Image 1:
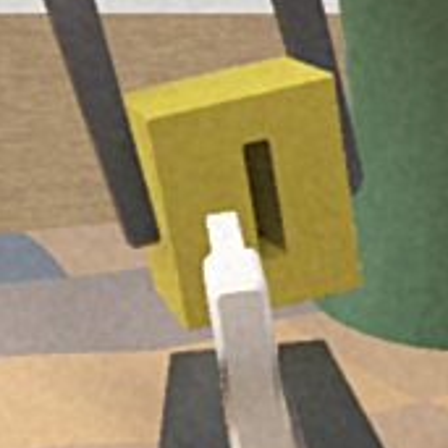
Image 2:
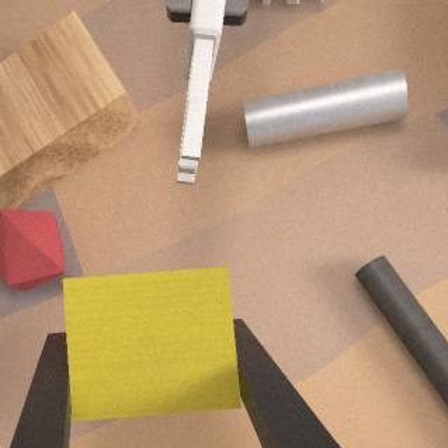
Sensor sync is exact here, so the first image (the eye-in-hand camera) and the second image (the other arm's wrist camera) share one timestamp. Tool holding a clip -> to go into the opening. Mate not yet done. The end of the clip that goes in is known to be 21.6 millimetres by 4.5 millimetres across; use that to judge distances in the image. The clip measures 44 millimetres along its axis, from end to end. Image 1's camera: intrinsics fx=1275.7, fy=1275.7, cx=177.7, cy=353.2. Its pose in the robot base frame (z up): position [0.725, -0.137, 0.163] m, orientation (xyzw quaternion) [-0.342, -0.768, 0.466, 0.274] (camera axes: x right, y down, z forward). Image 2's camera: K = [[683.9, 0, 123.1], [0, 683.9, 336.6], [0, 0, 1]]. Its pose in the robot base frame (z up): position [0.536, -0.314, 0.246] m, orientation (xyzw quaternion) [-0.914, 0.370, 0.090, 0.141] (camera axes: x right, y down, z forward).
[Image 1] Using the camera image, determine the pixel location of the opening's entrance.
(265, 200)
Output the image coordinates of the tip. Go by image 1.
(230, 272)
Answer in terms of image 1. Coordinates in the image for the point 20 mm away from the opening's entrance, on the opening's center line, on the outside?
(299, 226)
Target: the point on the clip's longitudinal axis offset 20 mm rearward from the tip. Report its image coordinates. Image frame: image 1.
(238, 315)
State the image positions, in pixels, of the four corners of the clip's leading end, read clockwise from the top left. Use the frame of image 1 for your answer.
(207, 216), (235, 211), (253, 327), (225, 331)
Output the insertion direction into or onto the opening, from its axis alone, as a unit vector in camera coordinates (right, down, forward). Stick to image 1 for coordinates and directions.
[-0.22, -0.32, 0.92]
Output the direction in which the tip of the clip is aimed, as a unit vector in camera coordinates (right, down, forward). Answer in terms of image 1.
[-0.02, -0.37, 0.93]
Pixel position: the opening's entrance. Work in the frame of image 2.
(136, 289)
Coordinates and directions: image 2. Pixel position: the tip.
(187, 171)
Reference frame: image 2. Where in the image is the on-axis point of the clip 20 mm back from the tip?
(196, 93)
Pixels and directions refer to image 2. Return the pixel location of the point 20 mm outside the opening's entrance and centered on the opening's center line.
(130, 206)
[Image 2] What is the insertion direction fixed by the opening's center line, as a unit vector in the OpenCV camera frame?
[0.08, 0.99, -0.11]
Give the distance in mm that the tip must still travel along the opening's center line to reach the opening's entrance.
29 mm
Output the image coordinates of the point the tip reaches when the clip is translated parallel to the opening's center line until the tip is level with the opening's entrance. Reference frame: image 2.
(197, 285)
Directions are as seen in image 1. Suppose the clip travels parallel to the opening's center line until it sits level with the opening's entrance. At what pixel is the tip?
(189, 230)
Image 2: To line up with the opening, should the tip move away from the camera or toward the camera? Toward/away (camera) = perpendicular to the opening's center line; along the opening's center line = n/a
Toward
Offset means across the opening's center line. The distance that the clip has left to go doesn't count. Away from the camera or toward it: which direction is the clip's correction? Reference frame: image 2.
Toward the camera.
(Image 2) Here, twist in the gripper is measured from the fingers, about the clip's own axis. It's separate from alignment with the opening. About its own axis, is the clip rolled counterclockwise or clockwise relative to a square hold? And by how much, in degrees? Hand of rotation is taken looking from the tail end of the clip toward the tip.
5 degrees counterclockwise
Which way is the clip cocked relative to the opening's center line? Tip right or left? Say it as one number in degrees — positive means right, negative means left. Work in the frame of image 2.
-12
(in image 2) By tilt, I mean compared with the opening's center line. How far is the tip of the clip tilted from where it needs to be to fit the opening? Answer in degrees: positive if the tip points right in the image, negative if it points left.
-12°
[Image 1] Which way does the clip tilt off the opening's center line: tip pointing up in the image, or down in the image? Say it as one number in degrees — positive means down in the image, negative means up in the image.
-2
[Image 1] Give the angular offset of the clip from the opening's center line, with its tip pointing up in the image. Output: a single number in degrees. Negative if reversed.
2
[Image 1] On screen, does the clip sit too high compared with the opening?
No
